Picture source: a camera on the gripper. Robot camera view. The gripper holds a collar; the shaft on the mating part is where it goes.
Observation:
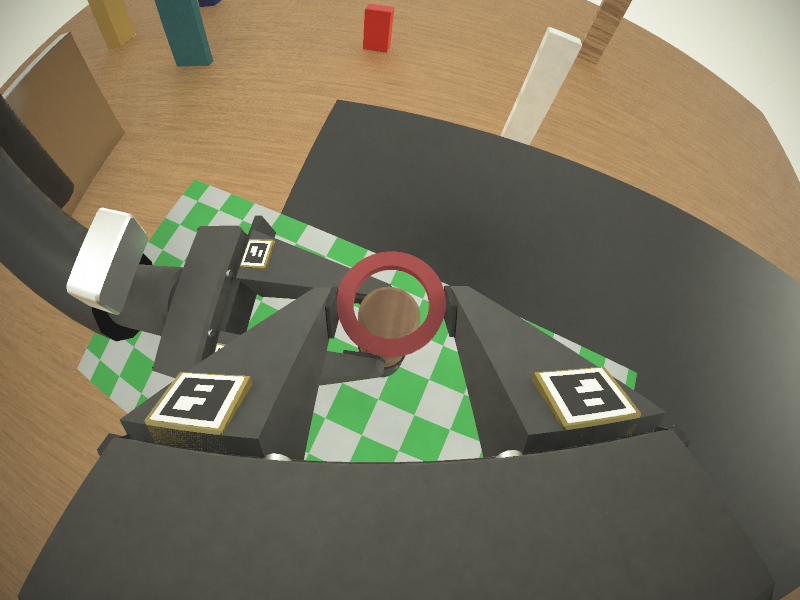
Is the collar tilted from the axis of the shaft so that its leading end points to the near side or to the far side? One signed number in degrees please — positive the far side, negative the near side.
1

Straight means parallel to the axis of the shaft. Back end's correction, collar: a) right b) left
a

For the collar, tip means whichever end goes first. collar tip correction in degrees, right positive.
-4
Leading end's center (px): (391, 304)
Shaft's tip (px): (389, 314)
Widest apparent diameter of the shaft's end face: 54 px
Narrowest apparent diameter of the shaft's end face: 51 px
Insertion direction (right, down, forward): [-0.09, 0.32, 0.94]
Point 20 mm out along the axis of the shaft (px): (393, 298)
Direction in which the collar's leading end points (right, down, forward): [-0.02, 0.32, 0.95]
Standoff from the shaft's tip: 13.6 mm
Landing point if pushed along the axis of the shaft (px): (389, 314)
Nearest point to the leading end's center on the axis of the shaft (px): (391, 304)
